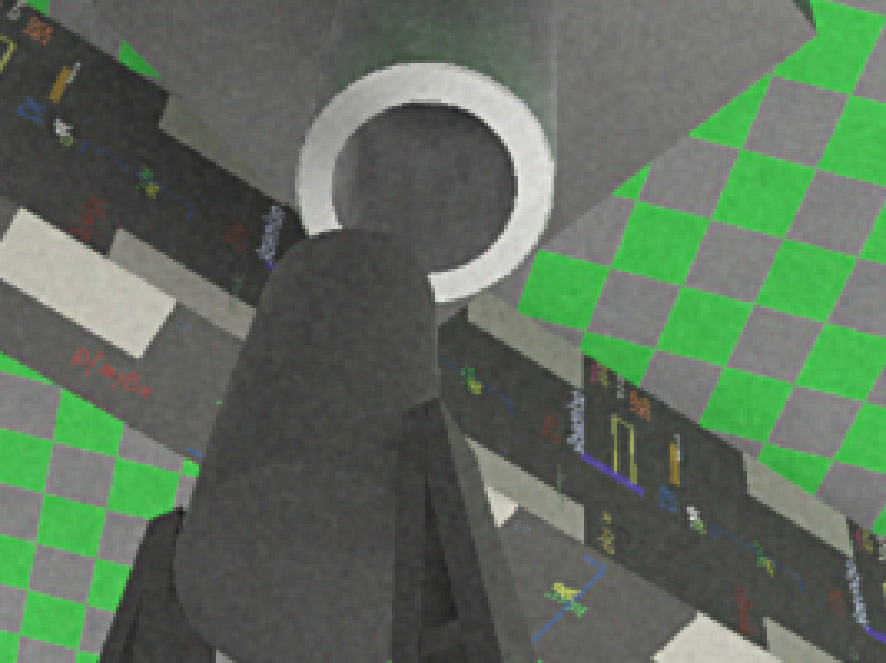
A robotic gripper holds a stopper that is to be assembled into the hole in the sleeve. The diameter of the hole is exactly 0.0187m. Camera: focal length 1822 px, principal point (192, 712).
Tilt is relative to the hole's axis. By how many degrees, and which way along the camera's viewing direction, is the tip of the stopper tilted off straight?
3° away from the camera
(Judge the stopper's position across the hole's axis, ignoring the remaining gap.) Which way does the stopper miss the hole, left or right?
left
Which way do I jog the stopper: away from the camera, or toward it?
away
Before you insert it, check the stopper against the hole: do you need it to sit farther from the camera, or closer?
Farther
